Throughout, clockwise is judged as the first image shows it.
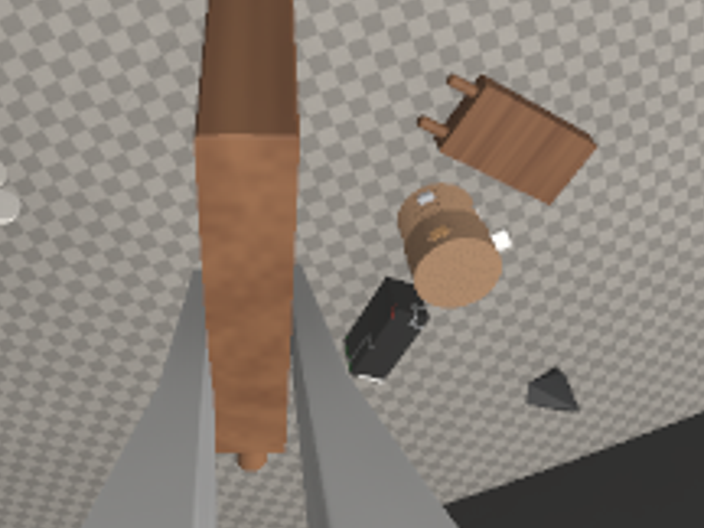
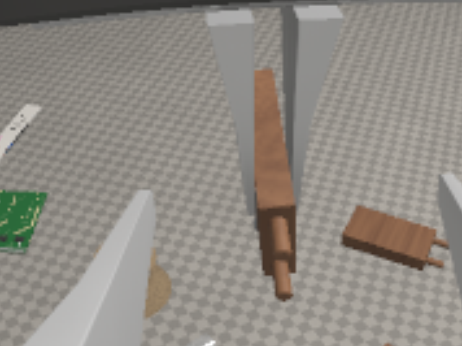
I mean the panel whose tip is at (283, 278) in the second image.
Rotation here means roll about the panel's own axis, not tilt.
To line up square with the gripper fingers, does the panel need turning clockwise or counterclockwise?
counterclockwise
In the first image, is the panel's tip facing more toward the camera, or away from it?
away
